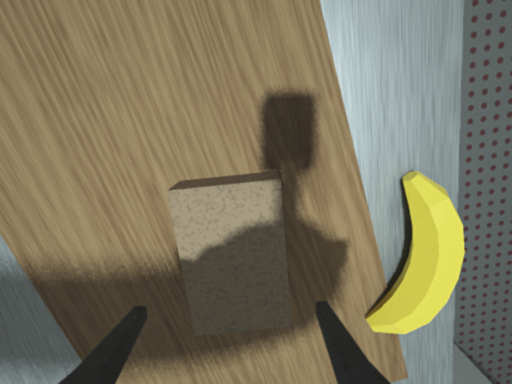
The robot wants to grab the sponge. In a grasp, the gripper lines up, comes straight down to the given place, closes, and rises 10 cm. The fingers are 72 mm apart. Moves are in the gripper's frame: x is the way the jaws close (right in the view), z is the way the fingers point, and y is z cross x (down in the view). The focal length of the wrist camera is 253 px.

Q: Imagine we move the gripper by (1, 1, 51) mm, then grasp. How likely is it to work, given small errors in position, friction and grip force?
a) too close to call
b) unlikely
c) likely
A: a
